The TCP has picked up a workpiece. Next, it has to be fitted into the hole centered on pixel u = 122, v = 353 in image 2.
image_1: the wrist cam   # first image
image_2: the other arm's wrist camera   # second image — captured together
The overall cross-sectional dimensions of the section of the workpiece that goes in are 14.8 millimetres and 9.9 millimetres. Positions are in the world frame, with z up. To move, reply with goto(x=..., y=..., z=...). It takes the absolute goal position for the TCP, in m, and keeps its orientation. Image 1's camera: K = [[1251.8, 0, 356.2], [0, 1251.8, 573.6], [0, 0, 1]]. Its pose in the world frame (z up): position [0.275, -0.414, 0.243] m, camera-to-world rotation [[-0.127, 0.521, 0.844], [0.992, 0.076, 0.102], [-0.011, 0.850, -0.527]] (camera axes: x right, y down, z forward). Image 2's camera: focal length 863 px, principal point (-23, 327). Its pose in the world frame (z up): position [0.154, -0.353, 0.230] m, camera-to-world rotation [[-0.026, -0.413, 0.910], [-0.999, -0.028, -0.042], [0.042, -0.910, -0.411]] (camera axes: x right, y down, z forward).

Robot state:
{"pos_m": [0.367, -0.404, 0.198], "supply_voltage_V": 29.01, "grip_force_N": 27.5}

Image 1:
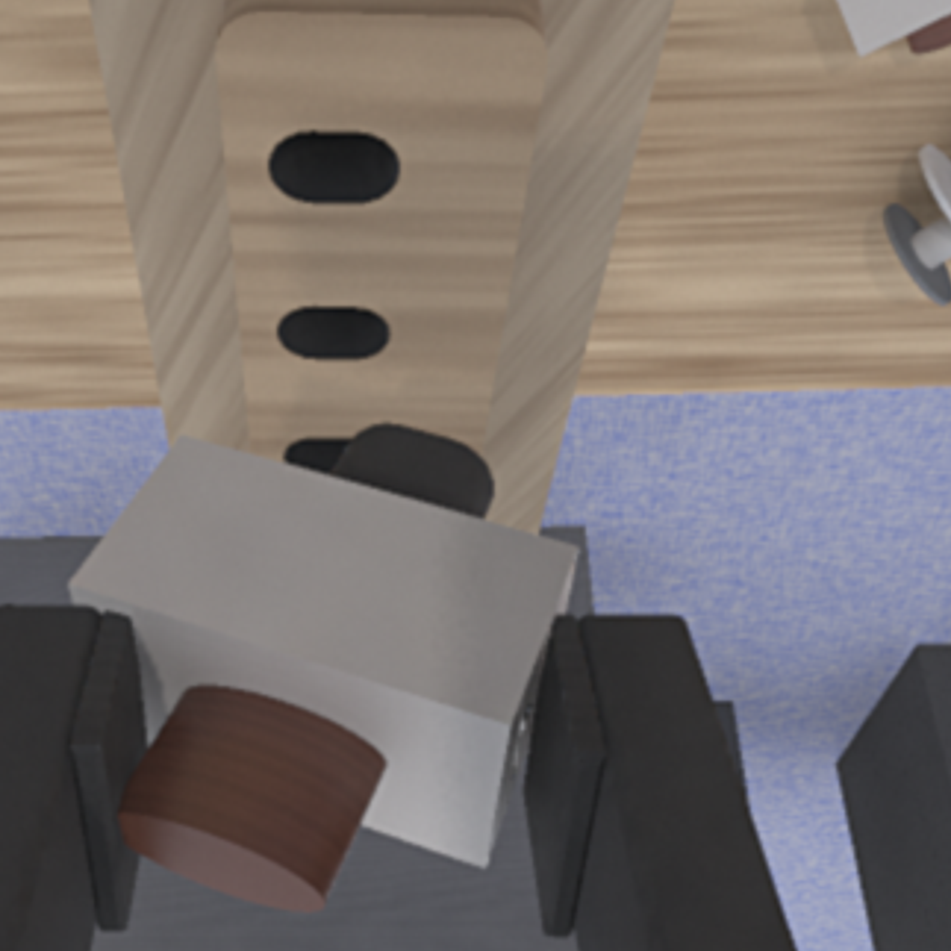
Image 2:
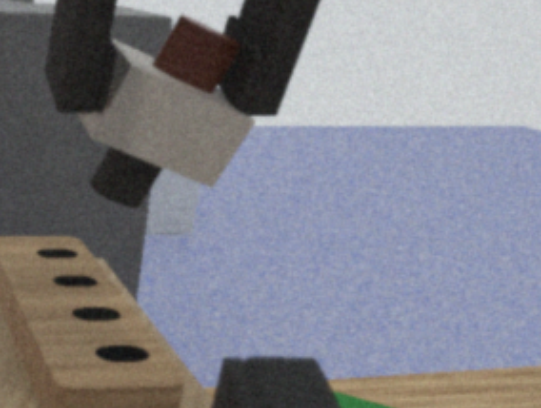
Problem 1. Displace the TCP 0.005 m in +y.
goto(x=0.367, y=-0.399, z=0.198)
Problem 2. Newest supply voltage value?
29.01 V
